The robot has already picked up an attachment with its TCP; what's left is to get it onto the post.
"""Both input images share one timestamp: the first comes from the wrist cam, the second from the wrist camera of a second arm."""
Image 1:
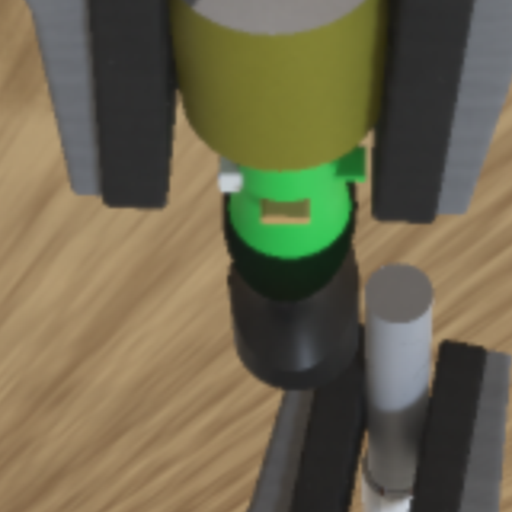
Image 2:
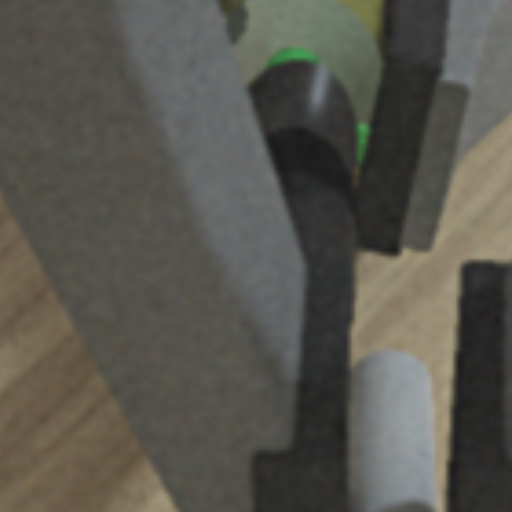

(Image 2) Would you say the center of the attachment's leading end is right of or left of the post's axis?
left

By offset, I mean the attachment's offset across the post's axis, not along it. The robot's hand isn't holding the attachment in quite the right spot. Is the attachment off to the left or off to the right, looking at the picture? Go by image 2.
It's off to the left.

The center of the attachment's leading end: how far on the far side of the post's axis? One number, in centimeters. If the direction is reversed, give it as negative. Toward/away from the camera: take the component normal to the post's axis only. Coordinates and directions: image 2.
-0.7

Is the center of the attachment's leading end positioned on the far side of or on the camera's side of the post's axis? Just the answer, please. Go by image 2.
camera's side

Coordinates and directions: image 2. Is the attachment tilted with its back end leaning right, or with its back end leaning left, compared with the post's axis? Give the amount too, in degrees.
right, 1°

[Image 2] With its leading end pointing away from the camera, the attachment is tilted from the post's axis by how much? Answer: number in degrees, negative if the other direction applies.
-1
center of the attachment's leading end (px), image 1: (296, 335)
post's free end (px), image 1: (398, 293)
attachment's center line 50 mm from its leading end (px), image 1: (282, 62)
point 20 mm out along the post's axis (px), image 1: (399, 199)
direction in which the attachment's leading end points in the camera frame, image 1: [0.01, 0.54, 0.84]
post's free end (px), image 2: (388, 386)
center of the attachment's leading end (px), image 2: (275, 308)
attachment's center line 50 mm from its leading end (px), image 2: (295, 61)
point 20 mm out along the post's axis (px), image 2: (387, 269)
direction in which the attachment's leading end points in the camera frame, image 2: [0.04, 0.66, -0.75]
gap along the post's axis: 0.0 cm
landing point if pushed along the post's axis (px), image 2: (275, 310)
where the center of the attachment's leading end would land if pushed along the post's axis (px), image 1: (296, 337)

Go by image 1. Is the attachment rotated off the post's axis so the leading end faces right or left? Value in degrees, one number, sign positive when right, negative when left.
-1
